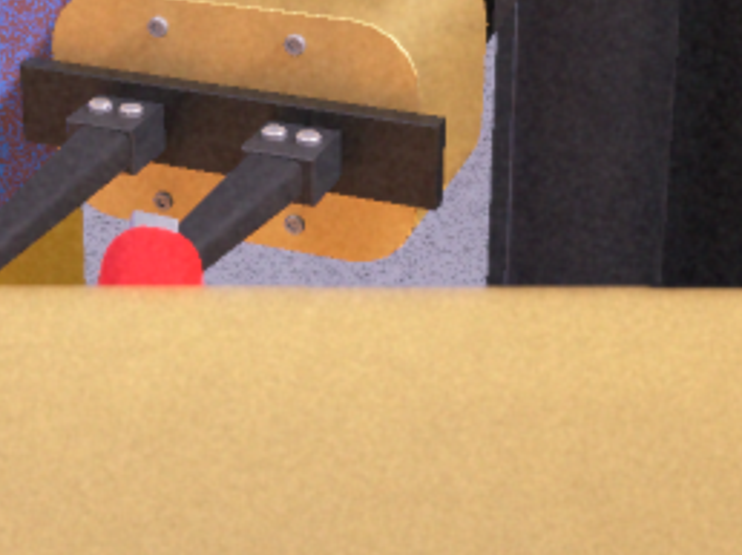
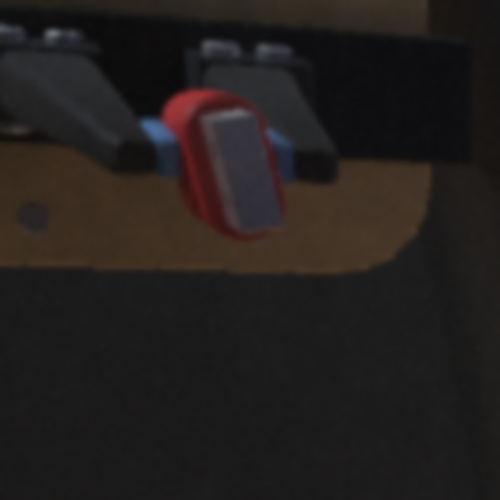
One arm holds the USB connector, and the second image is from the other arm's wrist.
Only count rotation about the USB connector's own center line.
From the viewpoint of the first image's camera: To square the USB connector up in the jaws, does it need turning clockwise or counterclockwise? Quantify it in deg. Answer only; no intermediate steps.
12° counterclockwise
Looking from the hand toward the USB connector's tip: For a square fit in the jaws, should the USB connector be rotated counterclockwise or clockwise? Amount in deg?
12° counterclockwise
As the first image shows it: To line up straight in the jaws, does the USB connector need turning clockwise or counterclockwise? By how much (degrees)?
12° counterclockwise
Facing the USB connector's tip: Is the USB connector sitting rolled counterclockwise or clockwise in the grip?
Counterclockwise
